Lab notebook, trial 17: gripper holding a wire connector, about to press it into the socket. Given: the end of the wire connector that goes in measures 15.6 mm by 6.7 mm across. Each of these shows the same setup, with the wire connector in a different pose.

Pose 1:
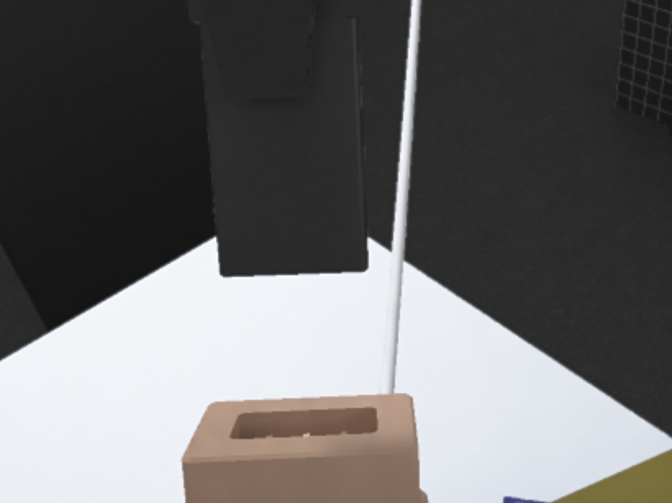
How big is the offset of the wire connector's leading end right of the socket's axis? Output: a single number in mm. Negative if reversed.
0.0

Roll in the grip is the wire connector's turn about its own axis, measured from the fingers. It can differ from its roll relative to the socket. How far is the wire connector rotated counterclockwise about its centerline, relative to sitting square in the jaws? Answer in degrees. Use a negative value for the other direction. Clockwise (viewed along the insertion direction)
0

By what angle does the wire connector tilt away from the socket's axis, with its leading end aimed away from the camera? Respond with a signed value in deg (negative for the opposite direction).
0
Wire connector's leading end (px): [296, 268]
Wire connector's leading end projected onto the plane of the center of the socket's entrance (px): [305, 422]

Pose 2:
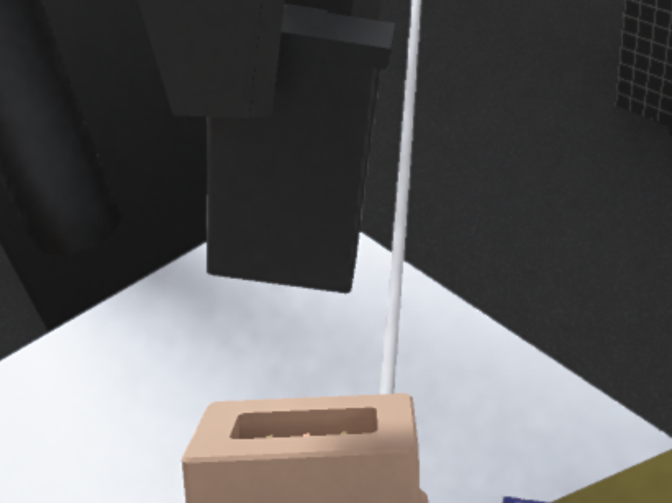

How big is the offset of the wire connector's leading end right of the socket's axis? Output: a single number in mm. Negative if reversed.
-1.4

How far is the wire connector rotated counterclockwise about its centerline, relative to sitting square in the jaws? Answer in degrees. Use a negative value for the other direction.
25

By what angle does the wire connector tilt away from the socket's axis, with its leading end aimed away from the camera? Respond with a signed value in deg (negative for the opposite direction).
22
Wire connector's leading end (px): [283, 268]
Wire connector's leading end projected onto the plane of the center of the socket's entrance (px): [292, 418]

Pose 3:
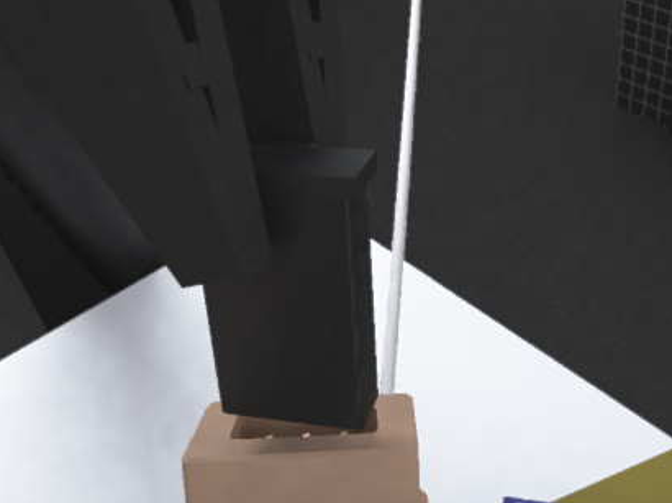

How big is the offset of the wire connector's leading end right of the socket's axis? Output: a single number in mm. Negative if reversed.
-0.4

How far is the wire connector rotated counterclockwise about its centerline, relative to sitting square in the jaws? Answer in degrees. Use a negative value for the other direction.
12

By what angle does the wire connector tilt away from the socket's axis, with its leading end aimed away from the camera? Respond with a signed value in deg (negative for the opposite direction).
14
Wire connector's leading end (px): [301, 404]
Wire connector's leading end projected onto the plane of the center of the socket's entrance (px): [303, 440]

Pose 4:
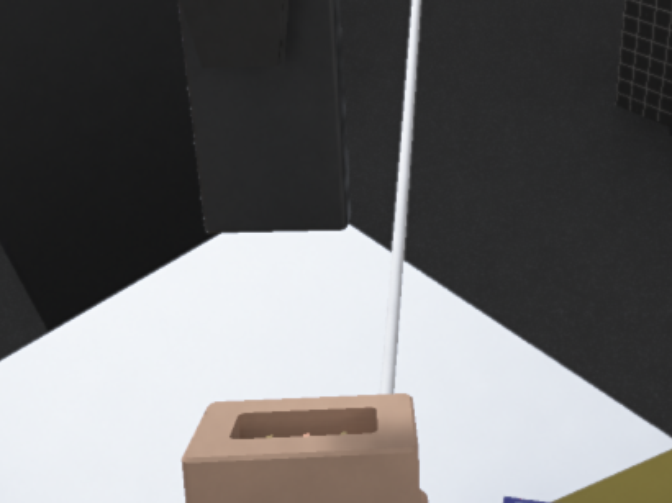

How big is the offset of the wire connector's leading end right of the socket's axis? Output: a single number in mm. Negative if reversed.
-1.5

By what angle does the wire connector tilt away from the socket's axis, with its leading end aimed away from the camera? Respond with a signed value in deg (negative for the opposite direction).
8
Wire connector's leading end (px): [280, 223]
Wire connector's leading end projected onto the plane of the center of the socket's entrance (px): [292, 408]

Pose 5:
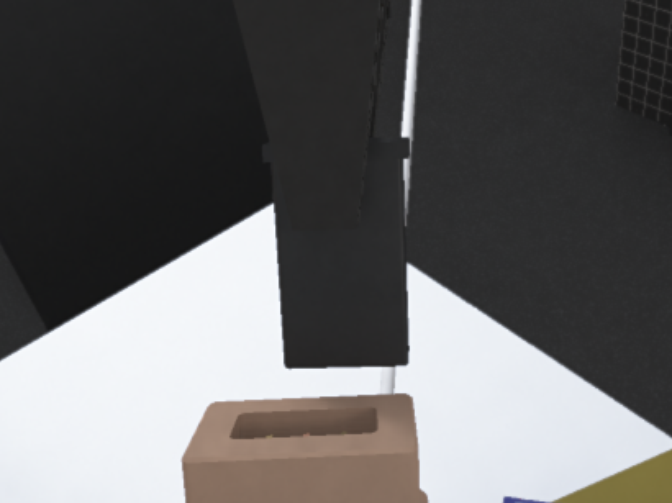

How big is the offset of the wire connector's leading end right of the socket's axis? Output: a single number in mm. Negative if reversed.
5.5

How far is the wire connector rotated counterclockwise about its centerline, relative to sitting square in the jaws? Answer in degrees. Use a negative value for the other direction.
0

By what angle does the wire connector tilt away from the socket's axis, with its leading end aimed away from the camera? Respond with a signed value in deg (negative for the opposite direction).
0
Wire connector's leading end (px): [348, 359]
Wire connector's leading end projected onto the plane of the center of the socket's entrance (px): [349, 379]

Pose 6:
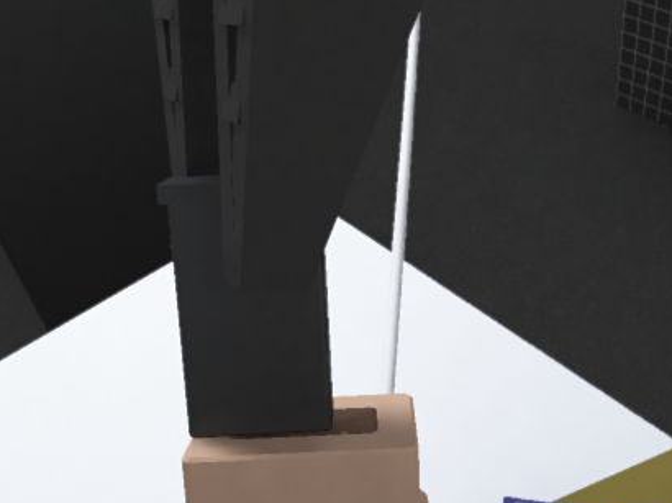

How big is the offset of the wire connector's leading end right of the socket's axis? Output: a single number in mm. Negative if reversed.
-4.7

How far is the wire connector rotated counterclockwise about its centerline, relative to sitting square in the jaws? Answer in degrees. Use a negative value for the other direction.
-27

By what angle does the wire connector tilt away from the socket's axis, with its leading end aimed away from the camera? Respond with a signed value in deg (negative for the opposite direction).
0
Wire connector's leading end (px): [263, 423]
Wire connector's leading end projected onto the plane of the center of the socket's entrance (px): [264, 424]
